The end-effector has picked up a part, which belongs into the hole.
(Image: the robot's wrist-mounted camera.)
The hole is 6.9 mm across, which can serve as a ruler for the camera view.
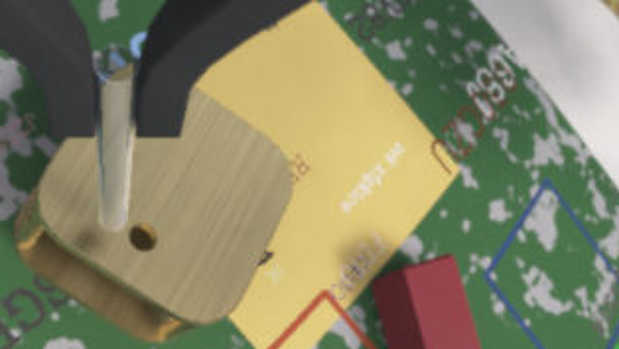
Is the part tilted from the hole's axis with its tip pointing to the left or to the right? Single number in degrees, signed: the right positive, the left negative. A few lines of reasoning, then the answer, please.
Tip at (112, 218)
50 mm back along its center line: (115, 126)
If it were straight, that would be at (201, 129)
The difference has a component of 83.2 px to the left
At about 5.88 px/mm, that's 83.2 / 5.88 = 14.1 mm
Its tail end leans asin(14.1 / 50) = 16° that way, so its tip points to the right
=> 16

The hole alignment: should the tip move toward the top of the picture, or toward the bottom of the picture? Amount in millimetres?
1.0 mm down
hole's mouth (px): (143, 237)
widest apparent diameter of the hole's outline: 30 px
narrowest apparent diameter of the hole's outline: 27 px
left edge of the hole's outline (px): (129, 236)
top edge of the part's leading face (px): (112, 205)
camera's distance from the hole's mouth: 18.2 cm
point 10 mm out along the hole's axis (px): (157, 225)
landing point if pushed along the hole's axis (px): (101, 229)
